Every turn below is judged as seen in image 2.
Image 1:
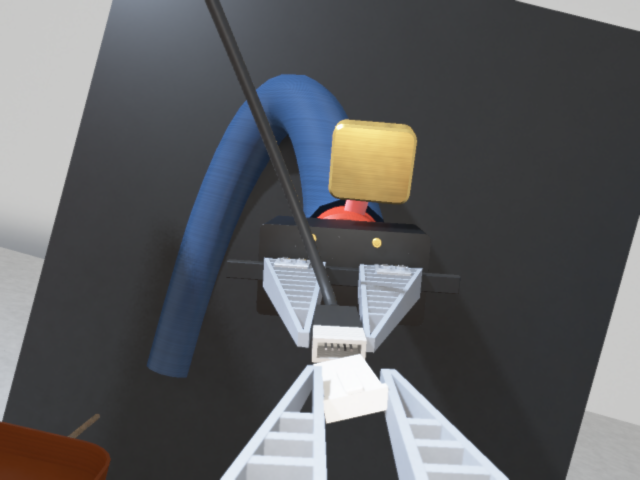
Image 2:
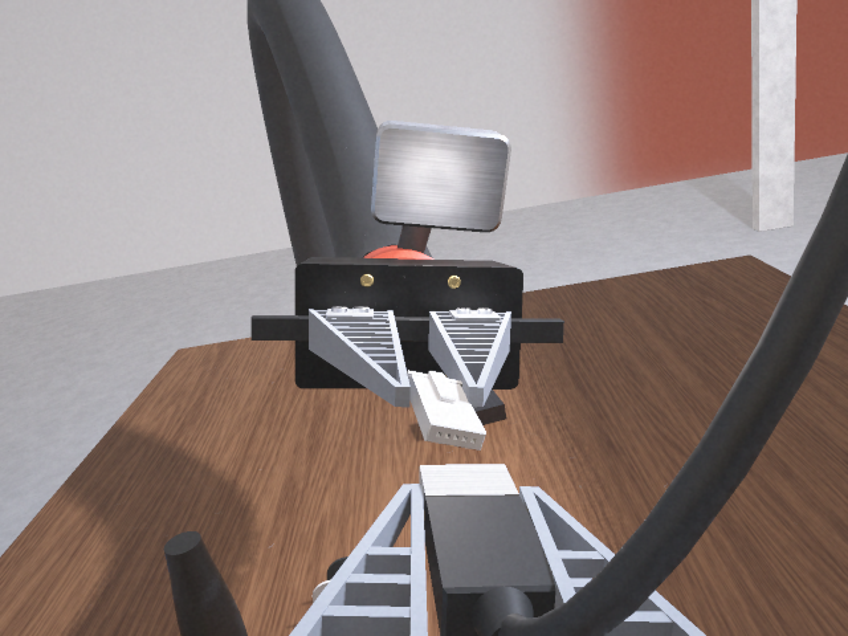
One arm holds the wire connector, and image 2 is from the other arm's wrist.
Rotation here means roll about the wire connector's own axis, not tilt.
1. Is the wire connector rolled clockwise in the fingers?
yes
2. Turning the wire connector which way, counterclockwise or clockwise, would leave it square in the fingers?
counterclockwise
